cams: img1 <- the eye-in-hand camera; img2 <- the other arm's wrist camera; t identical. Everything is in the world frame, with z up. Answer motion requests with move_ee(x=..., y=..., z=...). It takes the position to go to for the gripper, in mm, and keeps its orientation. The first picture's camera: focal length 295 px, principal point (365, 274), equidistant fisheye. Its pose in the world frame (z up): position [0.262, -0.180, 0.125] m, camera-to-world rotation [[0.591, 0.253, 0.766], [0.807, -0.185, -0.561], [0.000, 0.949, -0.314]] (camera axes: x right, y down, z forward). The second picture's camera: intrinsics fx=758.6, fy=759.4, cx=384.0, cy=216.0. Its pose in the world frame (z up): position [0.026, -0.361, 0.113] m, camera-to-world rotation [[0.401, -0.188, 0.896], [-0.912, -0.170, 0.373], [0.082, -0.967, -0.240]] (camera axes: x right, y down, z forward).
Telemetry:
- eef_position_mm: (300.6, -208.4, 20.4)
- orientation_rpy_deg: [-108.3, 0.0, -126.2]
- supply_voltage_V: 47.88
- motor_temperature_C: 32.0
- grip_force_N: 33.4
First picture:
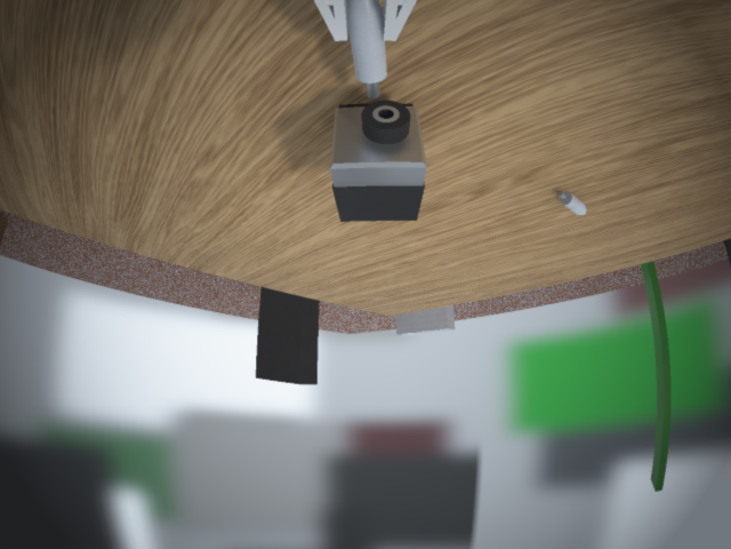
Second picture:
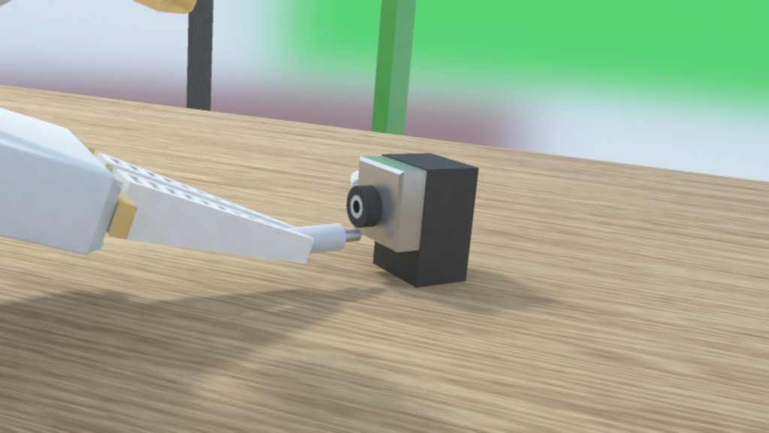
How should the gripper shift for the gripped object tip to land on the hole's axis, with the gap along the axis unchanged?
move_ee(x=303.2, y=-204.6, z=32.3)
